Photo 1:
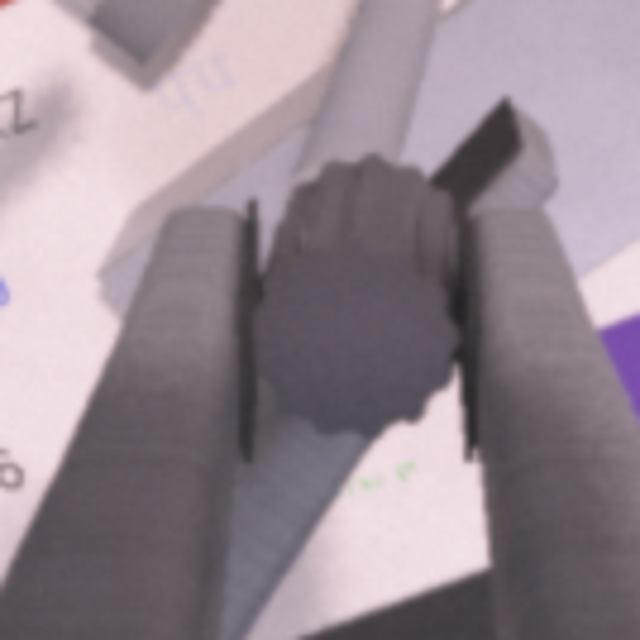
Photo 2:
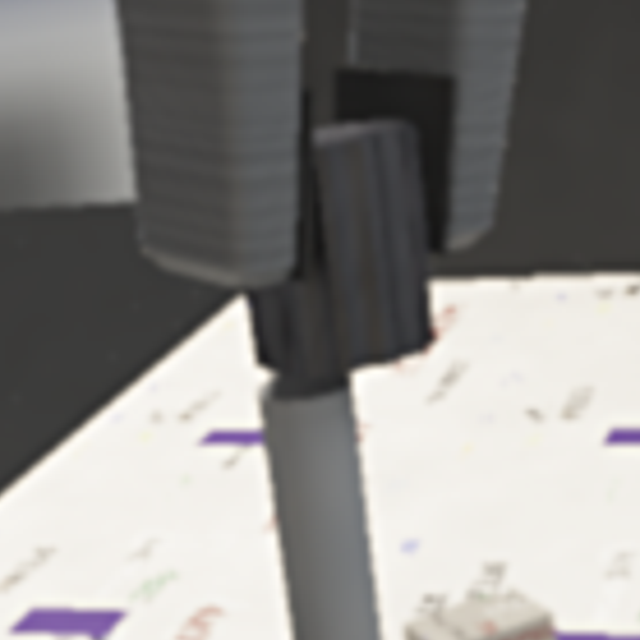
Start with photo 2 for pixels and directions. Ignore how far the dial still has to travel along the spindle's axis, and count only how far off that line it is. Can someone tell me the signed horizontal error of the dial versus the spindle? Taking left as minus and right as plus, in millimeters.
+3.8 mm
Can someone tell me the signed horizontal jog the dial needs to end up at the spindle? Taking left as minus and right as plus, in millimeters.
-3.8 mm
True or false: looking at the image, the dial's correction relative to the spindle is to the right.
False
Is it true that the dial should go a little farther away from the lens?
No
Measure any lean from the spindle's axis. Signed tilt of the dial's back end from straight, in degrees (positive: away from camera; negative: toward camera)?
+5°
